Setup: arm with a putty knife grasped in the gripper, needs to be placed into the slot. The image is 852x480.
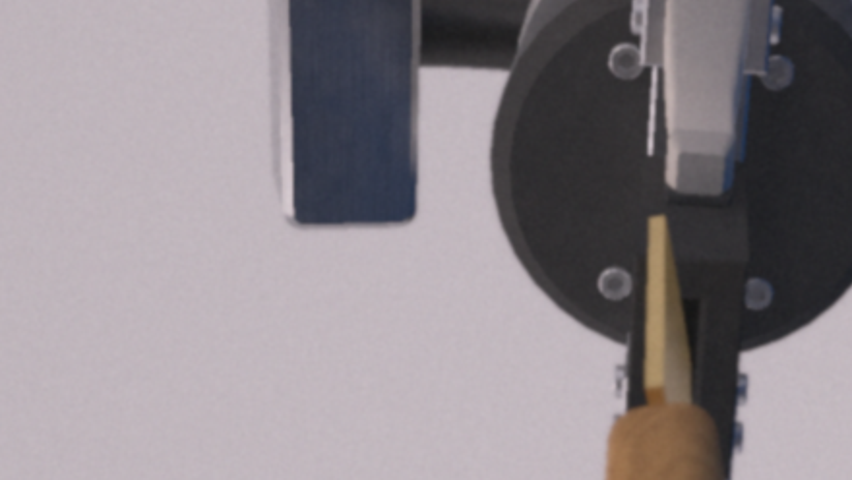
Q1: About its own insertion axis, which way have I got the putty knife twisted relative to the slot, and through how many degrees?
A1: Counterclockwise, through 13.0 degrees.
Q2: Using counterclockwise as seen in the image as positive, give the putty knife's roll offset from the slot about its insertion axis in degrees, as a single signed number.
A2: 13.0
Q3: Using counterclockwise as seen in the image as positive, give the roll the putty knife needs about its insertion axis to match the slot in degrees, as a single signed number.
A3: -13.0
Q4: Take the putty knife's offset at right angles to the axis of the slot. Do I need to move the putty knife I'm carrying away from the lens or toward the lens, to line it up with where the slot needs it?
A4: I need to move it away from the lens.
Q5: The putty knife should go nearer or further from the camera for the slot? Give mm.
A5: Further, 14 mm.
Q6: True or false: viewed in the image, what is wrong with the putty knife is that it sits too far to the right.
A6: False
